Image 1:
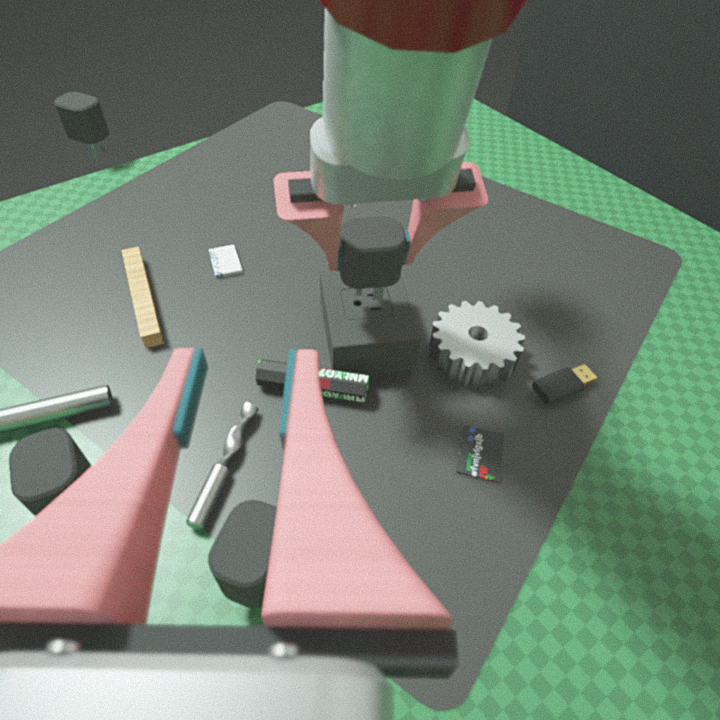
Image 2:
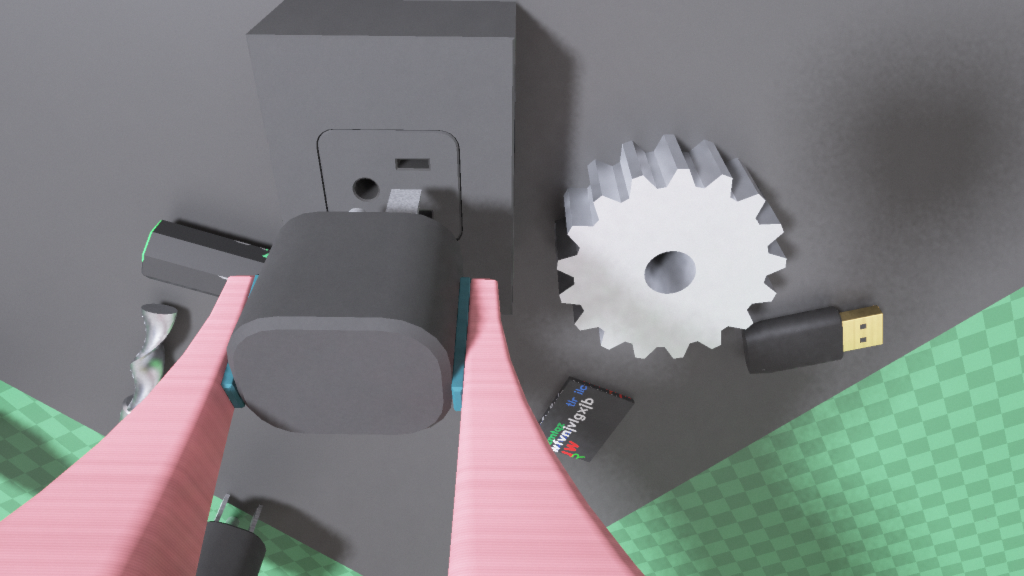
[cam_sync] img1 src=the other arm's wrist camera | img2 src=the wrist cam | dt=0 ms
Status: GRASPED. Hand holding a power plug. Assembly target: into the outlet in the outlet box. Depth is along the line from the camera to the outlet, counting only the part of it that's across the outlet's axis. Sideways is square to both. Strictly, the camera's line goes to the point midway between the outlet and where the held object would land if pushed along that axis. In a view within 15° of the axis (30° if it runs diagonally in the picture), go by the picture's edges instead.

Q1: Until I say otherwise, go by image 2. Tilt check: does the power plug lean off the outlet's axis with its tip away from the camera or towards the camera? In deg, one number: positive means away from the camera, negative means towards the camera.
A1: -4
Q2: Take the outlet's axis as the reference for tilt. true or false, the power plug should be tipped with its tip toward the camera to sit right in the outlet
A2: false
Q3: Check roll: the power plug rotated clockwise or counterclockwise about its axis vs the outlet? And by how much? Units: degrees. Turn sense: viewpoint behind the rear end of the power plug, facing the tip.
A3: 0°
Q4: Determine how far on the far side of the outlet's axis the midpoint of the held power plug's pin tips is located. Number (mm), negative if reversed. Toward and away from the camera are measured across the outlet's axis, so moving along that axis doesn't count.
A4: 1.3
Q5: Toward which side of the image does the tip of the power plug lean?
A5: Left
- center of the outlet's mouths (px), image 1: (366, 302)
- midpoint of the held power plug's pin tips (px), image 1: (367, 292)
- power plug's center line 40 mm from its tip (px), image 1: (371, 244)
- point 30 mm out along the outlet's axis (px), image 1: (368, 266)
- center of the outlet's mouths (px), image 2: (392, 190)
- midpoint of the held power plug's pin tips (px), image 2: (385, 216)
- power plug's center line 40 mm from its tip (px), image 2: (351, 345)
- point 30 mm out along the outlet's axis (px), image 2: (368, 261)
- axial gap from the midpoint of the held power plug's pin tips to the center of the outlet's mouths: 9.6 mm
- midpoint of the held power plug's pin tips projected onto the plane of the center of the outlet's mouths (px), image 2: (392, 195)
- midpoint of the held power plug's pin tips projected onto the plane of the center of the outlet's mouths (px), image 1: (367, 303)
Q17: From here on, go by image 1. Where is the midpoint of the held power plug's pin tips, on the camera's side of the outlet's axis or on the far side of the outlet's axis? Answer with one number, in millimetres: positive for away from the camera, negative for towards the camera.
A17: -1.3
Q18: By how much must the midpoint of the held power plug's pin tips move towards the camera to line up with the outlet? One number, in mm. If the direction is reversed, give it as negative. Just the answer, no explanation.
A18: -1.3
